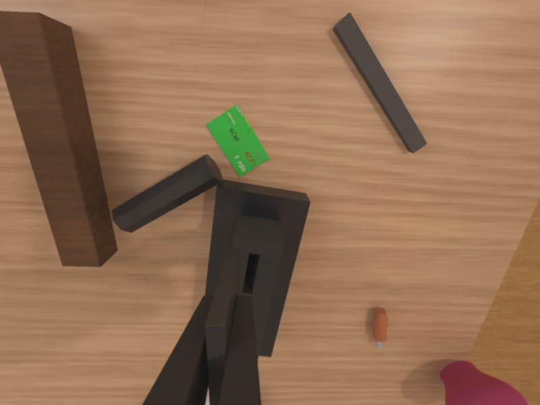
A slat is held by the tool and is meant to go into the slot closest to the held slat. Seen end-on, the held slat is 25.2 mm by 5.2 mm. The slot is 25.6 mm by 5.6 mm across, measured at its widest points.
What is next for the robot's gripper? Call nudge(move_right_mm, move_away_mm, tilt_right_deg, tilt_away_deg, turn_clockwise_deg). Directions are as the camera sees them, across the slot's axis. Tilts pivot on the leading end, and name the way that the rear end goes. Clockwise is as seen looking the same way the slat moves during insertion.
nudge(8.1, 6.3, 0, 10, 10)
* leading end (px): (234, 274)
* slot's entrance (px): (250, 274)
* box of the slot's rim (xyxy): [242, 253, 259, 294]
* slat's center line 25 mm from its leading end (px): (228, 304)
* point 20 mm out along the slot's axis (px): (248, 302)
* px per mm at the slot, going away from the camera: 1.6
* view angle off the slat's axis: 27°
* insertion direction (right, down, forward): [-0.01, -0.35, 0.94]
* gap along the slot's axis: 9 mm
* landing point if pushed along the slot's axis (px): (236, 262)
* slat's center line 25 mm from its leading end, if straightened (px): (227, 314)
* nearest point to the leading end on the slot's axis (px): (249, 286)
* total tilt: 10°
